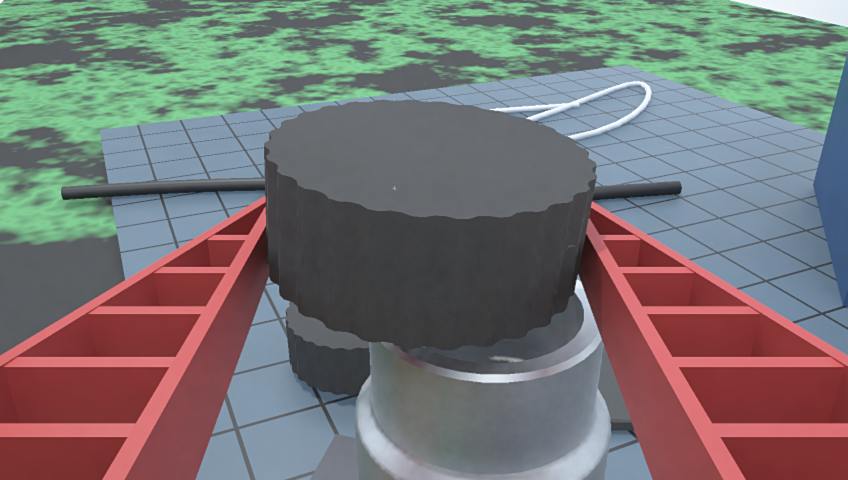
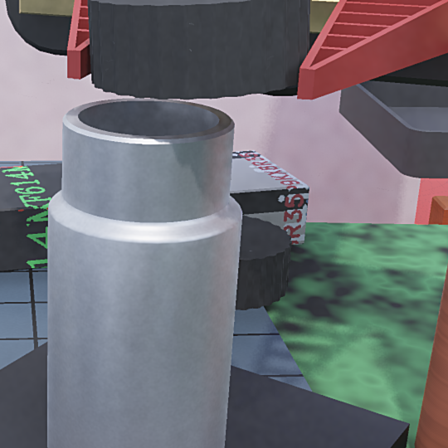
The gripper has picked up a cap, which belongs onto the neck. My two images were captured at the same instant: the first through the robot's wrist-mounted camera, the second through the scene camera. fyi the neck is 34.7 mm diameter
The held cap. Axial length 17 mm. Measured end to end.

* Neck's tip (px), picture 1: (486, 305)
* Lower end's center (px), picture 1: (422, 260)
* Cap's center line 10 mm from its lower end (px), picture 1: (427, 194)
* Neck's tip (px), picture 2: (148, 117)
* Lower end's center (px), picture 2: (198, 76)
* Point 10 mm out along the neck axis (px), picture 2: (150, 68)
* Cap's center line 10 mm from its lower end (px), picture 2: (197, 25)
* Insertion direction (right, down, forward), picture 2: [-0.01, 0.93, 0.36]
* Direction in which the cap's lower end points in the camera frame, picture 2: [0.06, 0.94, 0.34]
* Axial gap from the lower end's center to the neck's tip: 8.6 mm
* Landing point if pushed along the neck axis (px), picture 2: (196, 119)
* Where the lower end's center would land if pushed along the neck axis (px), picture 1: (422, 312)
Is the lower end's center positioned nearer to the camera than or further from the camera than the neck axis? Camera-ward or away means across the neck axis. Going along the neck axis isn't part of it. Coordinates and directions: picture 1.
Nearer
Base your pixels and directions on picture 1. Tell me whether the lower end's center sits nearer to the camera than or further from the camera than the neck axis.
Nearer
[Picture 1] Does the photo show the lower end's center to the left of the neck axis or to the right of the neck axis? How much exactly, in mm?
Left, 9.3 mm
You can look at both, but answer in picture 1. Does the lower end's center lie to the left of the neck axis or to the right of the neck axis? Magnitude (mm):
Left, 9.3 mm
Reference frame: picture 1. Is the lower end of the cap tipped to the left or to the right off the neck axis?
Left
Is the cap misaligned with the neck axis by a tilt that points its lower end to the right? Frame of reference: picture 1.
No
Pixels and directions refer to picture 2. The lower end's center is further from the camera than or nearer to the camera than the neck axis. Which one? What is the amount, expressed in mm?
Nearer, 0.3 mm
